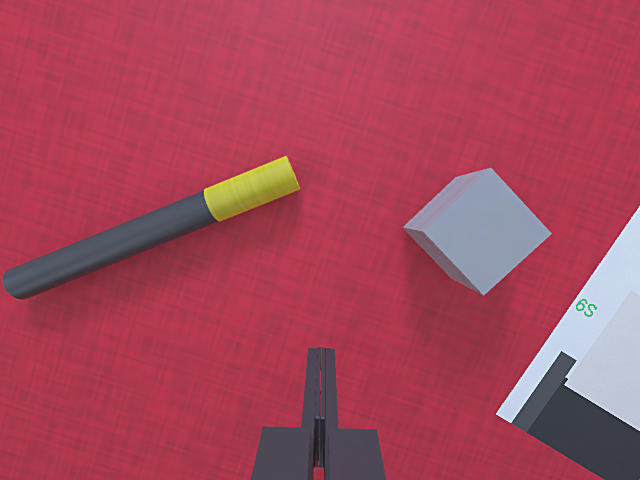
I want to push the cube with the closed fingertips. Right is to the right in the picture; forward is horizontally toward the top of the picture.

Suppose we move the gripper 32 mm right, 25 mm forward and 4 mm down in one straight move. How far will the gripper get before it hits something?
All the way

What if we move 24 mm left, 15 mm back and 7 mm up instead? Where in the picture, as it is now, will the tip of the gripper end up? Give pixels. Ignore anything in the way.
[266, 408]
